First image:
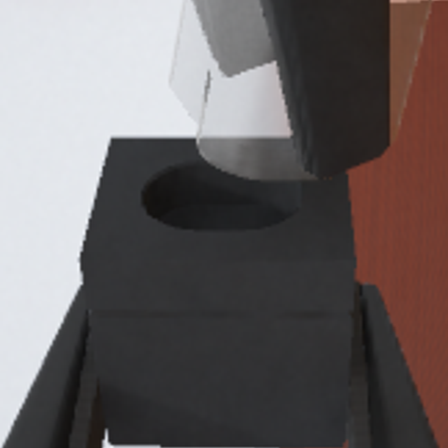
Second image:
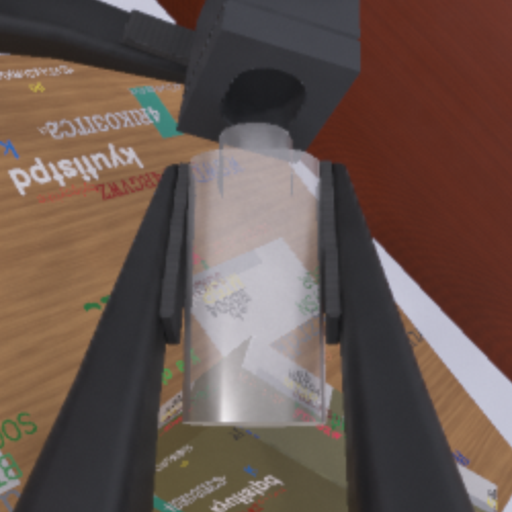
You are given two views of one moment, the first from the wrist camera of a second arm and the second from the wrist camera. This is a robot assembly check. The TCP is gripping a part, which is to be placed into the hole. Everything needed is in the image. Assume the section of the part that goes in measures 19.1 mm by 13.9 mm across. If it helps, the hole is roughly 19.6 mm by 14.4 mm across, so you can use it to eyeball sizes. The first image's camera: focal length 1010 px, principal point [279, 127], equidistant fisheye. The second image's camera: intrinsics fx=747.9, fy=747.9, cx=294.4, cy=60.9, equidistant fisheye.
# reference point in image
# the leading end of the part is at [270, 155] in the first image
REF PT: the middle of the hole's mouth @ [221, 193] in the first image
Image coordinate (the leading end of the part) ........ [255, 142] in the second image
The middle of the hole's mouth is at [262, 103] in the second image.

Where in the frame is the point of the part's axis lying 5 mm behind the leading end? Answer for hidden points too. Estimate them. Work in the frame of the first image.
[279, 118]
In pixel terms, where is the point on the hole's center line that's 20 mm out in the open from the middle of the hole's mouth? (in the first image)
[216, 49]
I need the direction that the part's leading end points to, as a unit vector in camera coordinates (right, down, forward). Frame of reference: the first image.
[-0.20, 0.90, 0.38]
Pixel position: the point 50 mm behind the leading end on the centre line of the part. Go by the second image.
[255, 404]
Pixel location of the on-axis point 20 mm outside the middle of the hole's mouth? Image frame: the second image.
[254, 190]
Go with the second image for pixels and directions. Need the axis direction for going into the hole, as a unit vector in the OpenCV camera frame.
[0.05, -0.73, 0.68]
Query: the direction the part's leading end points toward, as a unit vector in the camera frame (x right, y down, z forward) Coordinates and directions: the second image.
[-0.01, -0.87, 0.49]
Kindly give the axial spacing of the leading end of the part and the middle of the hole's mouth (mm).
4.9 mm
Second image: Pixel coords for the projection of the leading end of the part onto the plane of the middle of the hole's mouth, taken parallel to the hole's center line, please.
[257, 122]
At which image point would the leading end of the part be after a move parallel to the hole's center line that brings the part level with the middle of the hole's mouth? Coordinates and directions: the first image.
[271, 188]
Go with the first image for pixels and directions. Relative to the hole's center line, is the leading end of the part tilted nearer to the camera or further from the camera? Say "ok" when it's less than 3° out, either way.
Nearer
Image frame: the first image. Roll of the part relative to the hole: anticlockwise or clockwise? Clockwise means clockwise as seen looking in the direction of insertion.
Anticlockwise
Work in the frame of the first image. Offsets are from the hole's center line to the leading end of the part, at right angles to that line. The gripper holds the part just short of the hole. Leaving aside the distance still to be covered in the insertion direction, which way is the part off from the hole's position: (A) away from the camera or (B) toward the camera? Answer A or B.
A
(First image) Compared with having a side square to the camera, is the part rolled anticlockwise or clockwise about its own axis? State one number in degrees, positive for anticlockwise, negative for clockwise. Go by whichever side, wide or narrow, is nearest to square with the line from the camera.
27
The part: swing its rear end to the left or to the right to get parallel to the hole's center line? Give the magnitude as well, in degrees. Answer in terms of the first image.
Left, 12°
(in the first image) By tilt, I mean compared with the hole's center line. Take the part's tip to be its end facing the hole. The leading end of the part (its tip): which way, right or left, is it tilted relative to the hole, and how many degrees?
Left, 12°
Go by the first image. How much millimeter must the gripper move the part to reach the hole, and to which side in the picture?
6.1 mm to the left
